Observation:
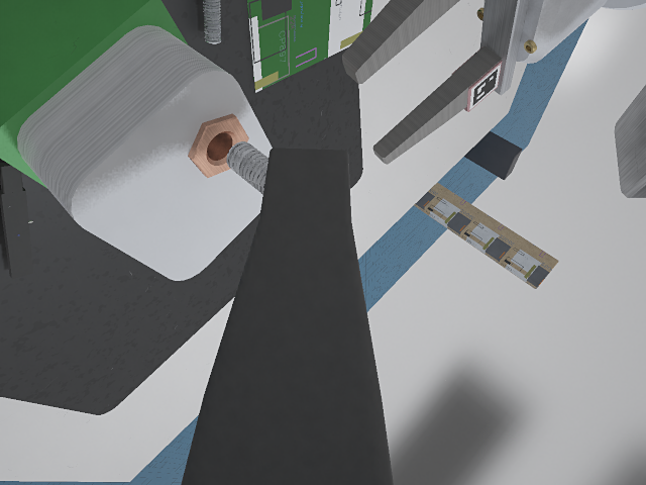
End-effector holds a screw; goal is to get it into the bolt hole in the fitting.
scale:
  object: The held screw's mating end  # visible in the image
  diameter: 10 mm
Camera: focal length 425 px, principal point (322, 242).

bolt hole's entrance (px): (222, 148)
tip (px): (238, 154)
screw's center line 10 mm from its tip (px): (258, 170)
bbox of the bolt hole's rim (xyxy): [209, 134, 234, 162]
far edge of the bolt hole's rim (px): (230, 155)
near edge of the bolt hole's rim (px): (213, 141)
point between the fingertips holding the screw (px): (308, 200)
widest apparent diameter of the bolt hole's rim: 31 px
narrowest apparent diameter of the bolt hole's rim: 21 px
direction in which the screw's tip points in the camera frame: [-0.71, -0.57, 0.41]
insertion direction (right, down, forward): [-0.71, -0.58, 0.40]
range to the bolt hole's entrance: 14.8 cm
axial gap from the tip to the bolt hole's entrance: 10 mm
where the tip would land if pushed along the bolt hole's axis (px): (219, 140)
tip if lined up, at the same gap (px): (240, 163)

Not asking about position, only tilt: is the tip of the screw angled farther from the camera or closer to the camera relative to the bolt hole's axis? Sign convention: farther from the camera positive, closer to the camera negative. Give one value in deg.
+1

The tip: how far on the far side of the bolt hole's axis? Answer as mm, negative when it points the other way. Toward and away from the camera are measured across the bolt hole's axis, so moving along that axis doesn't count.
-3

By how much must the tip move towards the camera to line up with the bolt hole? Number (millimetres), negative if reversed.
-3
